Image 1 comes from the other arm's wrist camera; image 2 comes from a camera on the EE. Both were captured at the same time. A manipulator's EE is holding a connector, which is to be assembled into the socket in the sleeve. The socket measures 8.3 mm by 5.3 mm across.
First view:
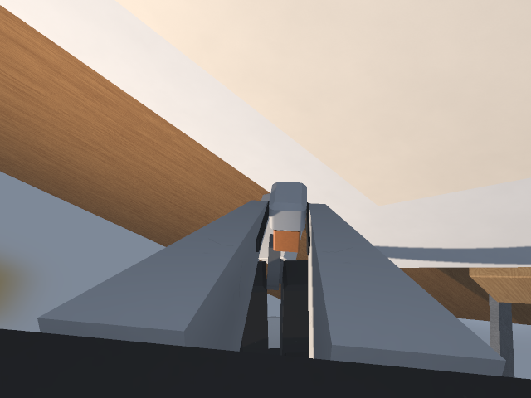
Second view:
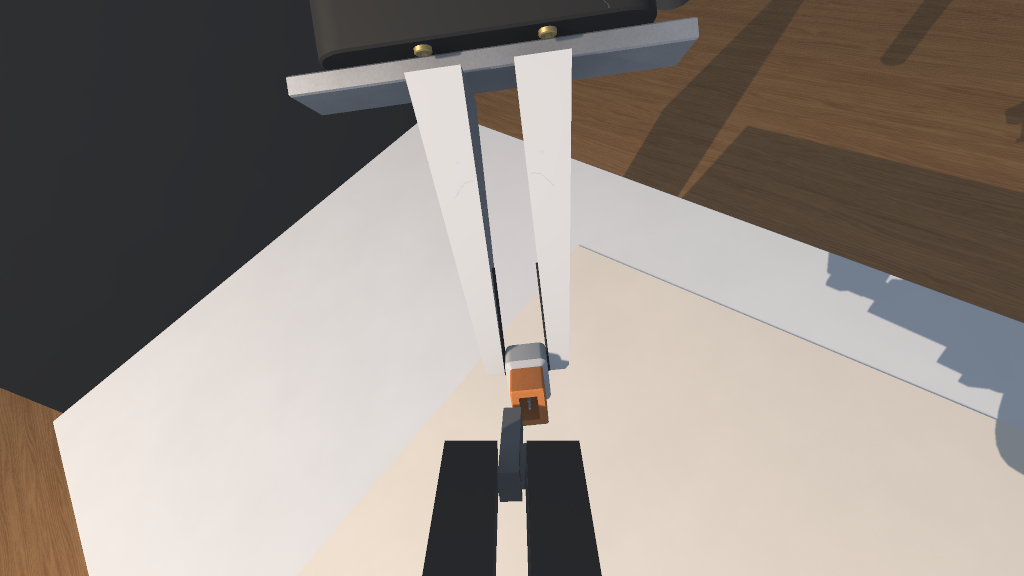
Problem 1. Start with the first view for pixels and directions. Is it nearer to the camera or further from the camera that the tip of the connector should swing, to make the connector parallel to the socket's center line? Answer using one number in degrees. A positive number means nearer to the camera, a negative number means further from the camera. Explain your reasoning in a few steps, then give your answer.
Tip at (275, 240)
20 mm back along its center line: (273, 273)
If it were straight, that would be at (275, 272)
The difference has a component of 0.9 px nearer to the camera
At about 1.79 px/mm, that's 0.9 / 1.79 = 0.5 mm
Its tail end leans asin(0.5 / 20) = 1° that way, so its tip points further from the camera
Answer: 1

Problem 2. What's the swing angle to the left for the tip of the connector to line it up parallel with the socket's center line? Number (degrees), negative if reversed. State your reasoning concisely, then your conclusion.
Tip at (275, 240)
20 mm back along its center line: (273, 273)
If it were straight, that would be at (275, 272)
The difference has a component of 1.8 px to the left
At about 2.27 px/mm, that's 1.8 / 2.27 = 0.8 mm
Its tail end leans asin(0.8 / 20) = 2° that way, so its tip points to the right
Answer: 2

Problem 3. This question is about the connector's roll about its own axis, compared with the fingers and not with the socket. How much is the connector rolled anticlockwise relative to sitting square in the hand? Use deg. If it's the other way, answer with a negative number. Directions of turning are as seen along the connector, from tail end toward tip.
5

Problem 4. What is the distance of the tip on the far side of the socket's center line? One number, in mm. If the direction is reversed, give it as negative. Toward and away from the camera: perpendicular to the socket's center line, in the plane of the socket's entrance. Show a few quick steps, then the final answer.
The first view: tip at (275, 240), socket at (287, 240)
The second view: tip at (513, 417), socket at (529, 408)
Let g be the gap along the axis, d the offset away from the first view's camera, and s the offset to the right in the first view
s ≈ -4.8 mm
In the first view it looks 0.3 mm out along the axis: 0.71 g - 0.71 d - 0.02 s = 0.3
In the second view it looks 2.3 mm out along the axis: 0.64 g + 0.77 d - 0.01 s = 2.3
Solving: g = 1.8 mm, d = 1.5 mm
Answer: 1.5
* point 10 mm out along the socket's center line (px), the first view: (286, 257)
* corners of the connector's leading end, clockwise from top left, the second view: (503, 407), (521, 406), (523, 428), (506, 429)
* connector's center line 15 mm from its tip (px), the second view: (511, 456)
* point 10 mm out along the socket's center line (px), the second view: (530, 433)
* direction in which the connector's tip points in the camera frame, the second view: [0.04, -0.42, 0.91]
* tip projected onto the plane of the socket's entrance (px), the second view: (513, 413)
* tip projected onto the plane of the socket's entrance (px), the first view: (275, 237)

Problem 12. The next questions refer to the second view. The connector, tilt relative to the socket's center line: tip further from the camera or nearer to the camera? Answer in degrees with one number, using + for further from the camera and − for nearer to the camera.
1
